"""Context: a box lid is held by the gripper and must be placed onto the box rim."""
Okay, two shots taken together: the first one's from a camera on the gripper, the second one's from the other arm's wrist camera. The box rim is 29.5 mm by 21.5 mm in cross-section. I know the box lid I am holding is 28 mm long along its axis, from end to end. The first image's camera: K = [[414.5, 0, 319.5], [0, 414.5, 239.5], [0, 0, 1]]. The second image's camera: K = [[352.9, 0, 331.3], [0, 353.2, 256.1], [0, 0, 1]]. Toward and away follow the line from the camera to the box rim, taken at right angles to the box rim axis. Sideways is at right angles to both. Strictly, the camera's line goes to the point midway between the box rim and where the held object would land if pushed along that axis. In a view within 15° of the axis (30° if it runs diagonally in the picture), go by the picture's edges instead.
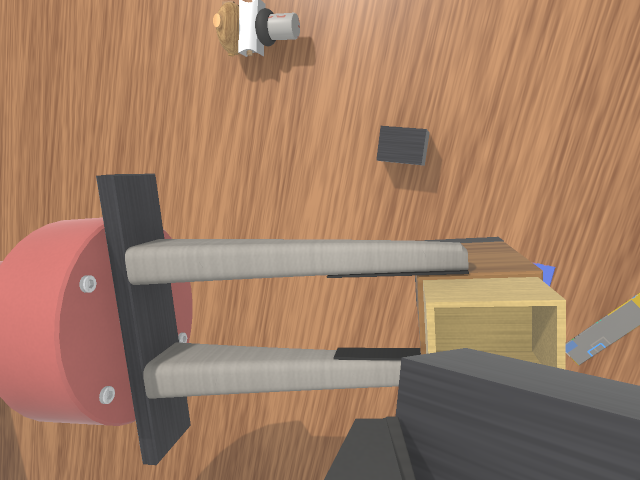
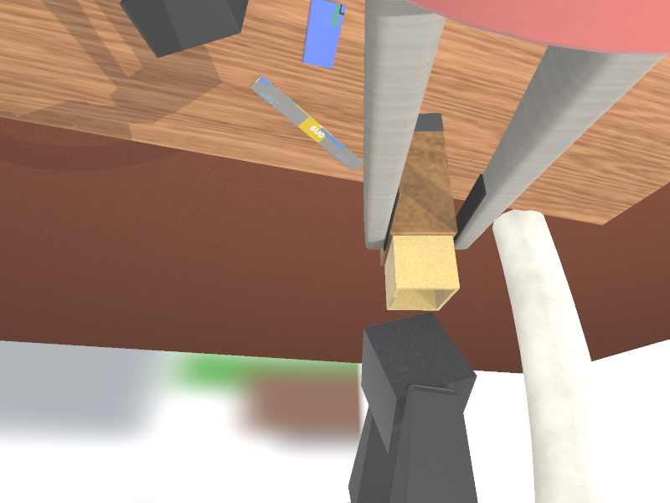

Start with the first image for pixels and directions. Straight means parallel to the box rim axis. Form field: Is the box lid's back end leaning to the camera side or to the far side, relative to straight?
The back end leans 29° to the camera side.

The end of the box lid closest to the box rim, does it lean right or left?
It leans right.

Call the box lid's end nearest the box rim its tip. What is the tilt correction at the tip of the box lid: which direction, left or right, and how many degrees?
Left, 19°

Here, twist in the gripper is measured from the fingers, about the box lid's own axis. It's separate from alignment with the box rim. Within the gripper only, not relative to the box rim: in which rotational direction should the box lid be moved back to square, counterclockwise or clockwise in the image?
Counterclockwise

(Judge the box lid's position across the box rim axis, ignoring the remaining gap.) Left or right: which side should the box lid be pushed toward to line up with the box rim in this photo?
left

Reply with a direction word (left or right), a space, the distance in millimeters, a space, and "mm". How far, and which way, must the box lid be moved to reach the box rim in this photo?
left 1.3 mm

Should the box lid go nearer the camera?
Yes

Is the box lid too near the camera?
No

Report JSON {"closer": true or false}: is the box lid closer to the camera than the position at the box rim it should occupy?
{"closer": false}

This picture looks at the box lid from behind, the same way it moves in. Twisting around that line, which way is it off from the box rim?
Clockwise.

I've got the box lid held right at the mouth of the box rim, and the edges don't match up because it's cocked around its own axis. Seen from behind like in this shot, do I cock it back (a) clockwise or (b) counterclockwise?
b
